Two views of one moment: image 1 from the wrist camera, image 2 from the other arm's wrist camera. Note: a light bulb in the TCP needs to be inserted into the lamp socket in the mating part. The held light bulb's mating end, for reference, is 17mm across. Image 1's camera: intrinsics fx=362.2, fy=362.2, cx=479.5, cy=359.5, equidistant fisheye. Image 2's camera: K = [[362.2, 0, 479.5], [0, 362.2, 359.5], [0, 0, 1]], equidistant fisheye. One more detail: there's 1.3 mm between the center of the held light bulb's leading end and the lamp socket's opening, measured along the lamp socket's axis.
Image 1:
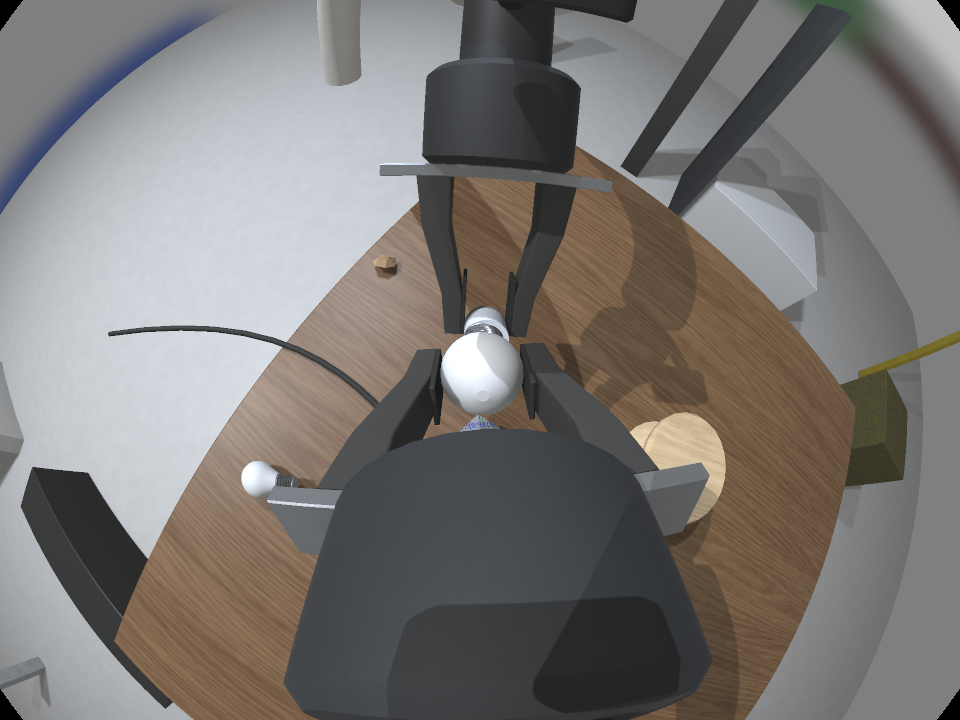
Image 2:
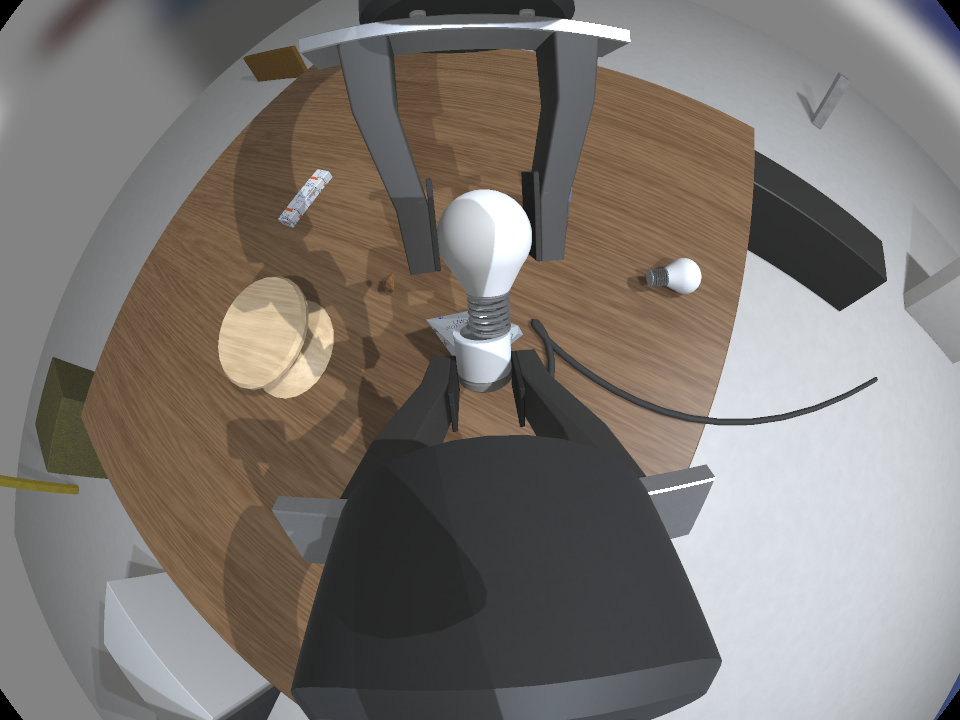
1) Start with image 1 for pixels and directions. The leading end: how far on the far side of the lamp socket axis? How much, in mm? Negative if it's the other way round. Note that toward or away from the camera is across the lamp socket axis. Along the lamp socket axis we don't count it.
-3.0
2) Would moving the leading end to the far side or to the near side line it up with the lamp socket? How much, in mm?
3.0 mm to the far side
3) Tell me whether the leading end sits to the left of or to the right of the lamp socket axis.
Left
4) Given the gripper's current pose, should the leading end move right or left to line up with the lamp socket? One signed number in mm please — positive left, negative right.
-3.2
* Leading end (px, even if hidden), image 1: [479, 337]
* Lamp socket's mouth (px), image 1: [486, 340]
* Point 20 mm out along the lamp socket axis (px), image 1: [488, 358]
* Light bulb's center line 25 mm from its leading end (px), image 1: [481, 359]
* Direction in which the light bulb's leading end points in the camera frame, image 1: [-0.02, -0.46, 0.89]
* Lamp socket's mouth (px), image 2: [481, 330]
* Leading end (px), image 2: [490, 329]
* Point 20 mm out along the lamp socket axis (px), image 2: [478, 283]
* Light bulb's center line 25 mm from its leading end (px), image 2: [486, 269]
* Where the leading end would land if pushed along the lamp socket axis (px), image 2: [490, 332]
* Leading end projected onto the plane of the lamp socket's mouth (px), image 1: [479, 336]
